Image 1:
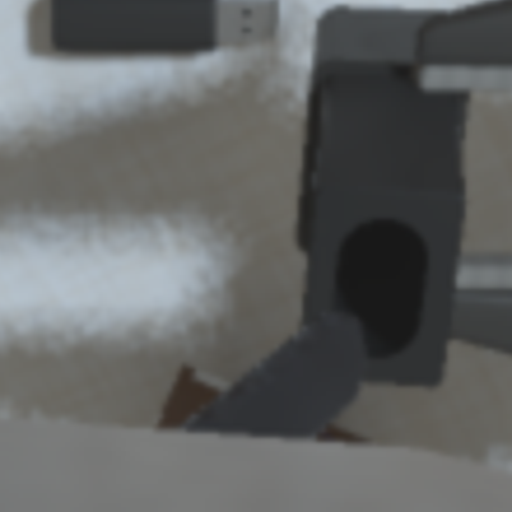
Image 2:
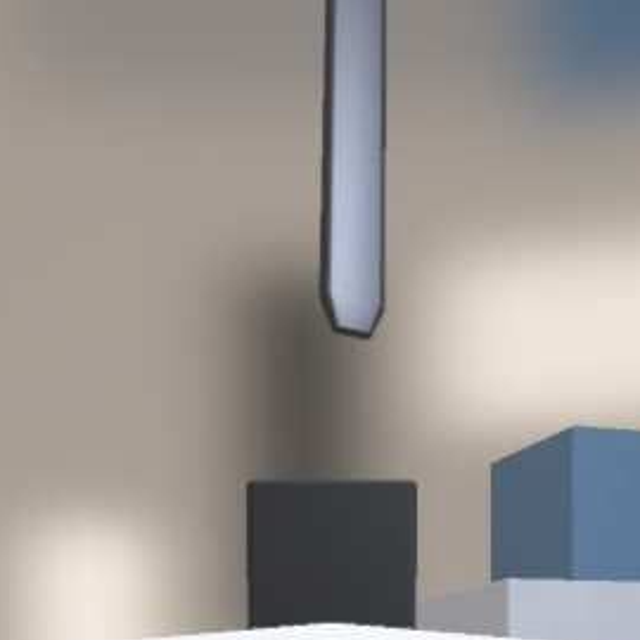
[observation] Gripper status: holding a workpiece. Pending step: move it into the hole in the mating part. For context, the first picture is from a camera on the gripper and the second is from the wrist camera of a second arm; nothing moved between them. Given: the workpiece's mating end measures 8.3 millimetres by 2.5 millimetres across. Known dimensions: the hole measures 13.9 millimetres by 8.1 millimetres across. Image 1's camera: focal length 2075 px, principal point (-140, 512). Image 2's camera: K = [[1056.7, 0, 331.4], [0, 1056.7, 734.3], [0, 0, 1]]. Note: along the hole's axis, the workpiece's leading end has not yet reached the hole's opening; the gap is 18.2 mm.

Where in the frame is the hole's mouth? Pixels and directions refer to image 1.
(379, 289)
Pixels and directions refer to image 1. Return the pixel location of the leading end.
(355, 342)
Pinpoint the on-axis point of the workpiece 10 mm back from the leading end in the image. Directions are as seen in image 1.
(308, 382)
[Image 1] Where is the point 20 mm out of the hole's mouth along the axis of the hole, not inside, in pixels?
(378, 378)
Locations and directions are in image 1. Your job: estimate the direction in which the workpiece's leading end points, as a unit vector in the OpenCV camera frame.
[0.56, -0.39, 0.73]
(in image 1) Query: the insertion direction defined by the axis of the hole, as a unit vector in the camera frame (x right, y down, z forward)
[0.22, -0.47, 0.86]
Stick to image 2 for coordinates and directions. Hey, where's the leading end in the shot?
(352, 332)
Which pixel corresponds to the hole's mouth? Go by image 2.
(331, 486)
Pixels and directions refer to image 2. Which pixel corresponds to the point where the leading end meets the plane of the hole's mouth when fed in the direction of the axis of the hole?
(351, 489)
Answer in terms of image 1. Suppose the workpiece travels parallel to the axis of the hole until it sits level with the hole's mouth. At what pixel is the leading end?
(358, 263)
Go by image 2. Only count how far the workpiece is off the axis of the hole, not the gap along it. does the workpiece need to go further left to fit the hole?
yes
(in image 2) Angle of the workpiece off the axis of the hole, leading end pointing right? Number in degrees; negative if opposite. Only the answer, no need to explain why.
-1
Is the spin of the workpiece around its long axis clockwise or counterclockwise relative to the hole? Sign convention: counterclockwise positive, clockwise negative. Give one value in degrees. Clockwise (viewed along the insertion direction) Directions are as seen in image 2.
18
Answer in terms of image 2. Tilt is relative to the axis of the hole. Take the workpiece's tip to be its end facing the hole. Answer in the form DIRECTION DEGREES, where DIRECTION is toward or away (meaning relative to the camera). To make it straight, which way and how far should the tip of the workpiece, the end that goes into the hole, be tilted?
away 21
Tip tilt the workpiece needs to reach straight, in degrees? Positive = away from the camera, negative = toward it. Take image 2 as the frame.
+21°
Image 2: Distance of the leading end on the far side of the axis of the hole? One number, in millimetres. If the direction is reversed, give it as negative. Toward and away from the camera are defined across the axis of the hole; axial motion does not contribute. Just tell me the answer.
2
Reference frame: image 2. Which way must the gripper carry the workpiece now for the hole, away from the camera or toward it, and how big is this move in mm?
Toward the camera, 2 mm.
